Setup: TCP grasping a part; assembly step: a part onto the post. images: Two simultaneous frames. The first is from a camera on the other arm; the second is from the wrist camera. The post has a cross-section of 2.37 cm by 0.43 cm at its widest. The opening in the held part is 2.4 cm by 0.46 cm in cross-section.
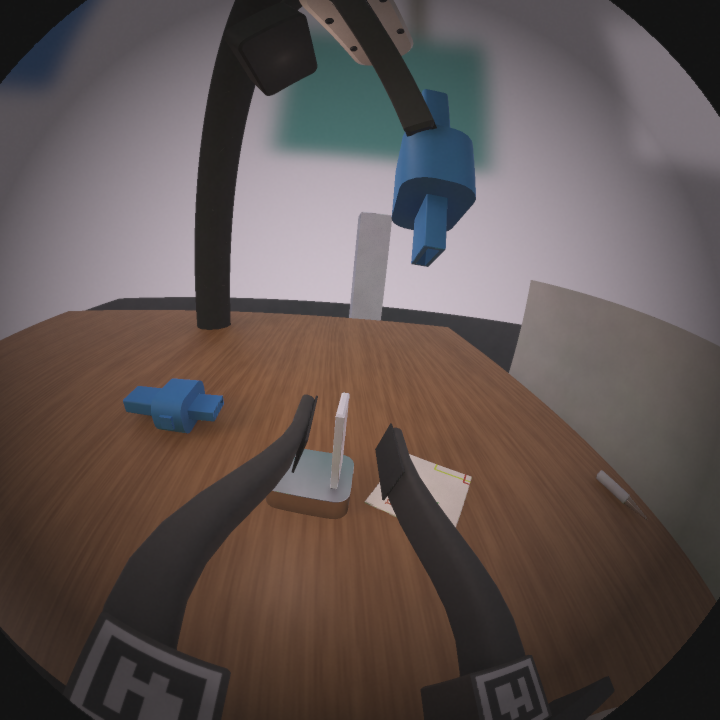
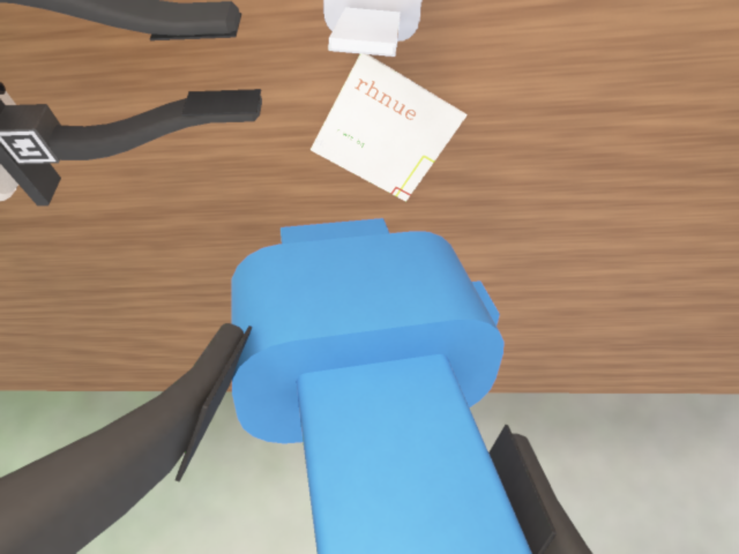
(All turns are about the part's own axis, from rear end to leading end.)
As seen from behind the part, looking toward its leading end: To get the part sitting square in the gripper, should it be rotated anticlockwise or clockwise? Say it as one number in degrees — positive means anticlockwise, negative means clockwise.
-21
